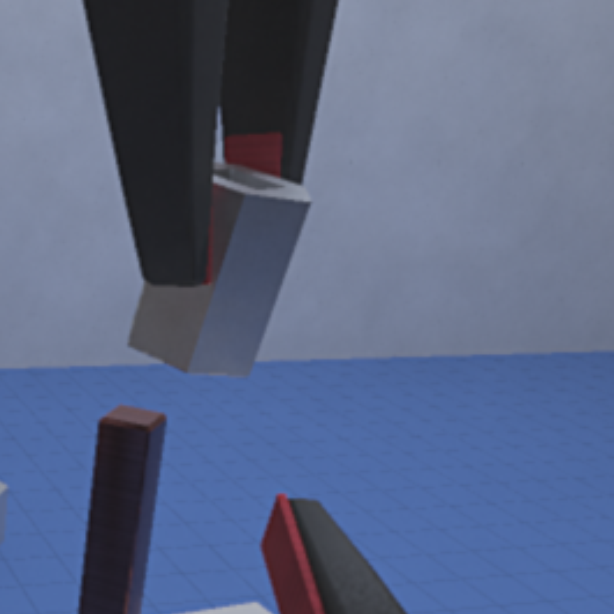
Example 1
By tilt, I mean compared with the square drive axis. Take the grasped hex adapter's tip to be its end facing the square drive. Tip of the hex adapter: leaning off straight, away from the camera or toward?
Away
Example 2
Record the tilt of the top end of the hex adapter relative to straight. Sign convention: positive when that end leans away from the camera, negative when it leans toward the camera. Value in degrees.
-3°
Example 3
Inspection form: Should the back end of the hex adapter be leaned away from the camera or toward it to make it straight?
The back end should be leaned 3° away from the camera.
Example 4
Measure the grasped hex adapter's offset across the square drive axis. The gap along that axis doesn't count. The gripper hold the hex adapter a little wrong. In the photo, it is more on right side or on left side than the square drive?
Right side
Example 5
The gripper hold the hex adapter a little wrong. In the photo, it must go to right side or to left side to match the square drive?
Left side
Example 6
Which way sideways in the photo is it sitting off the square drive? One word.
right
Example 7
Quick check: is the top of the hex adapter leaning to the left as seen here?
No.
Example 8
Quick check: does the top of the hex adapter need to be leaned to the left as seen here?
Yes.
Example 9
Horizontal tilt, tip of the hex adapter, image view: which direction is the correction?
Right
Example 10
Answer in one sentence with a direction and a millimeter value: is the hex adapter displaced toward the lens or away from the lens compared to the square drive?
It is displaced 3.3 mm toward the lens.
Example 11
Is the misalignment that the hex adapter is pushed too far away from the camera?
No
